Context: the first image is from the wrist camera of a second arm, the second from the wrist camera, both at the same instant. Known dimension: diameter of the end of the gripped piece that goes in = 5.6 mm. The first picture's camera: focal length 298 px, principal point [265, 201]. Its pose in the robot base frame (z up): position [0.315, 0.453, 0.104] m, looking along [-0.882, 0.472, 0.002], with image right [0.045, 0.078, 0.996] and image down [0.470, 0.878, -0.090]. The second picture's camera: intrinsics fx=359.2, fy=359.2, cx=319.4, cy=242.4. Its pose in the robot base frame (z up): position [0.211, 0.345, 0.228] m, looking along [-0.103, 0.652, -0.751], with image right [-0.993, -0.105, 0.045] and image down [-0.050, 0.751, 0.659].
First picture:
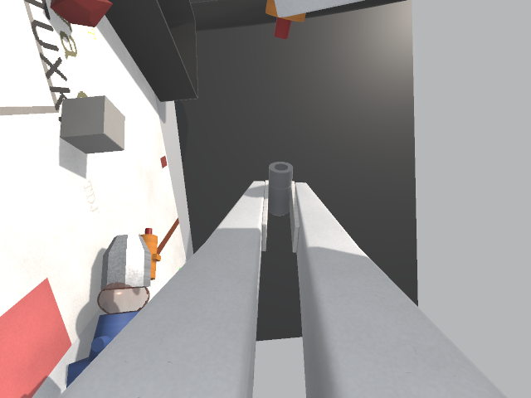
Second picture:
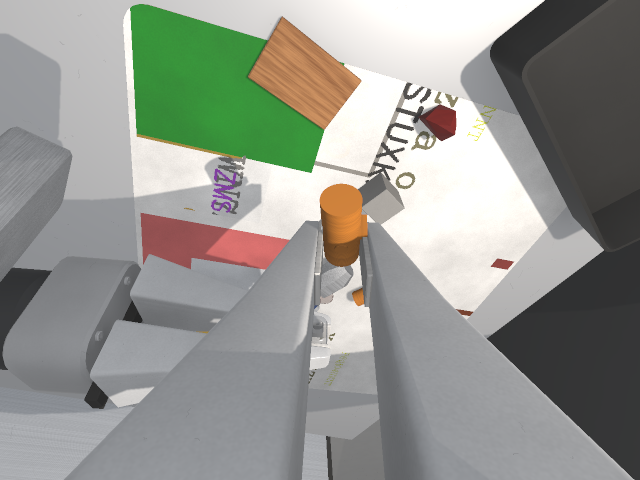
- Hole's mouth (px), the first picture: [281, 167]
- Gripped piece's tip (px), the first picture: [280, 37]
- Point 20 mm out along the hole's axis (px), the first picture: [283, 123]
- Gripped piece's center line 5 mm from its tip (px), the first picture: [283, 22]
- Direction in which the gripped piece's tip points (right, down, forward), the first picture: [-0.19, 0.78, 0.60]
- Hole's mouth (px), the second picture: [317, 324]
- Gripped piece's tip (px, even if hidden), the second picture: [341, 260]
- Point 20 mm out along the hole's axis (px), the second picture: [317, 303]
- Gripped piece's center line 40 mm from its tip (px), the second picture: [340, 200]
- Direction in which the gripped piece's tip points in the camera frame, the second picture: [0.06, 0.55, 0.83]
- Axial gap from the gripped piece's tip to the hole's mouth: 50 mm
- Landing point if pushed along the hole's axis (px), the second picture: [338, 321]
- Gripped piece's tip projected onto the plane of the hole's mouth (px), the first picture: [275, 156]

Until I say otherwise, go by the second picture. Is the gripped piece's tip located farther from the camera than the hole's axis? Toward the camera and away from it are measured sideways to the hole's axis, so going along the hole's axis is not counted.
Yes

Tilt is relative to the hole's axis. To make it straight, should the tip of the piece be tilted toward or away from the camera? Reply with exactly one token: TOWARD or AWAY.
TOWARD

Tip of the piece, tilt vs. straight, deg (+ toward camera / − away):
-10°
